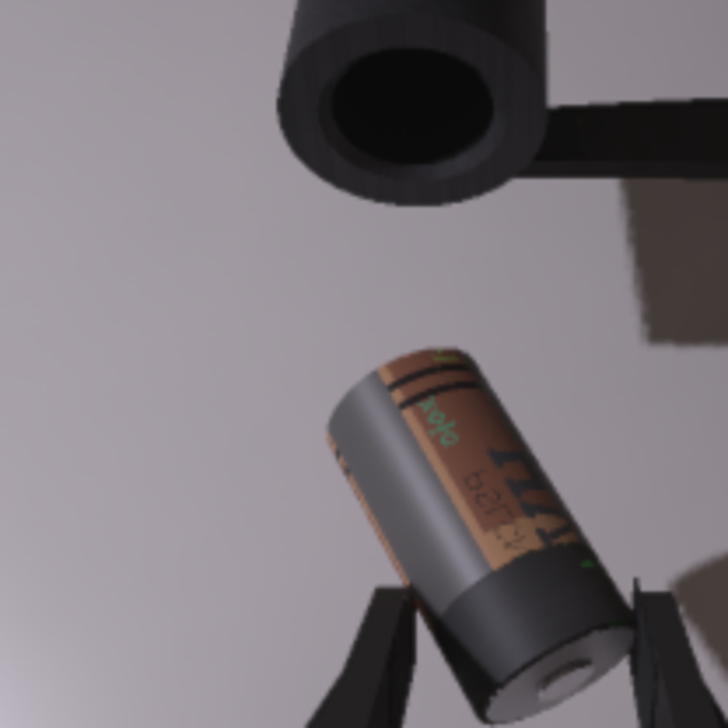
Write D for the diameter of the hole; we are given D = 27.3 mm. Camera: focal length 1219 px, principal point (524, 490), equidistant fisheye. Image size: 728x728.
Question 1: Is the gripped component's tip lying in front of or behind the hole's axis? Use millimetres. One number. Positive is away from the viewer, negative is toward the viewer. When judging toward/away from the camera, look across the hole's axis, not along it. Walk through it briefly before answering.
Tip at (402, 404), hole at (411, 117)
Gap along the axis ≈ 45.9 mm
Pushed straight in, it lands at (418, 184)
Its miss has a component of 66.1 px away from the viewer
Scale that way ≈ 4.06 px/mm
Offset = 66.1 / 4.06 = 16.3 mm
Final answer: 16.3
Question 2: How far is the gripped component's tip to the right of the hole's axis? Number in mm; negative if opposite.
2.1
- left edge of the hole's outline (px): (329, 112)
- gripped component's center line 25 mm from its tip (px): (477, 532)
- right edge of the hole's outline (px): (493, 124)
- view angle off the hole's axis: 44°
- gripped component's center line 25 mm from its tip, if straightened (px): (393, 550)
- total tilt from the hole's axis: 29°
